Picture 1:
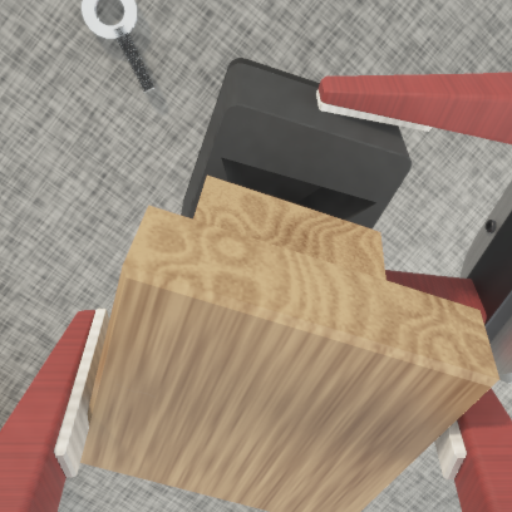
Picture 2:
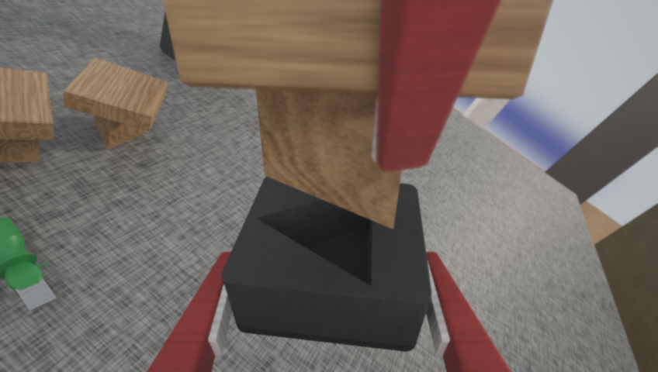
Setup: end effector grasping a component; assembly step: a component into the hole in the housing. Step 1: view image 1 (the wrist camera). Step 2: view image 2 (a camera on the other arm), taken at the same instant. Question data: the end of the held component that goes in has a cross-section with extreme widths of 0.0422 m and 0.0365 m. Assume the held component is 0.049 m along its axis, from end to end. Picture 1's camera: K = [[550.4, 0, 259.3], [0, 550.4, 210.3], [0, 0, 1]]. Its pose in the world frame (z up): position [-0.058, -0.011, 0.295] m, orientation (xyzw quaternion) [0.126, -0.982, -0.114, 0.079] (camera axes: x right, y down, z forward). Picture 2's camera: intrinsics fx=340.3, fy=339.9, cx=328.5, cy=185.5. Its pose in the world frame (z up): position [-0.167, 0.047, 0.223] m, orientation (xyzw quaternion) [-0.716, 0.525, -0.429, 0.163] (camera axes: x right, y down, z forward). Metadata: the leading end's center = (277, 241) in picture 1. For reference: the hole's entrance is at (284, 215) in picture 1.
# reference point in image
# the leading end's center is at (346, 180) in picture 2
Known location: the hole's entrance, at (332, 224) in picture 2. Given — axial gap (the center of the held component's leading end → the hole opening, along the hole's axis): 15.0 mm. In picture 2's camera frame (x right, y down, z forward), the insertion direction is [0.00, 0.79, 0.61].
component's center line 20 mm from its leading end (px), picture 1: (270, 302)
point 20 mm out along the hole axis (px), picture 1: (286, 269)
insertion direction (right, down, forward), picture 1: [0.00, -0.64, 0.77]
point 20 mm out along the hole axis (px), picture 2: (333, 172)
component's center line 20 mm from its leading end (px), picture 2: (349, 114)
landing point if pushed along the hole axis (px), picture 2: (344, 217)
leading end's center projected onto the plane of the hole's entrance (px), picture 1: (276, 202)
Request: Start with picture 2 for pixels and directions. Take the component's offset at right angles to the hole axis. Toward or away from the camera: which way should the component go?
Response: Toward the camera
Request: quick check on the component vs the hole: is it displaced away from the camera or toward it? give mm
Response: away from the camera, 3 mm
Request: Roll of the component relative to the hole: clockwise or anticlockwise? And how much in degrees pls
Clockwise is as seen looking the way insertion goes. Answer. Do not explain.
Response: 1 degree anticlockwise
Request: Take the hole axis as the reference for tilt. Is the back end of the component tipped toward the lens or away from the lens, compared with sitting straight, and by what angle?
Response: Away from the lens, 6°
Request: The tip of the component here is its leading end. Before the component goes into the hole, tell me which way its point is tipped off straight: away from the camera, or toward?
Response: Toward
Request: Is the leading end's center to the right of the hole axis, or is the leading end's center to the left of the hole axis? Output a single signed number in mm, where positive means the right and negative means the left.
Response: 4
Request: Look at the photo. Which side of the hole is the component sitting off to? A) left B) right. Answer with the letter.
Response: B
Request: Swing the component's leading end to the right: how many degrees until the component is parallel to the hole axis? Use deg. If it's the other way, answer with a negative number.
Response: 0
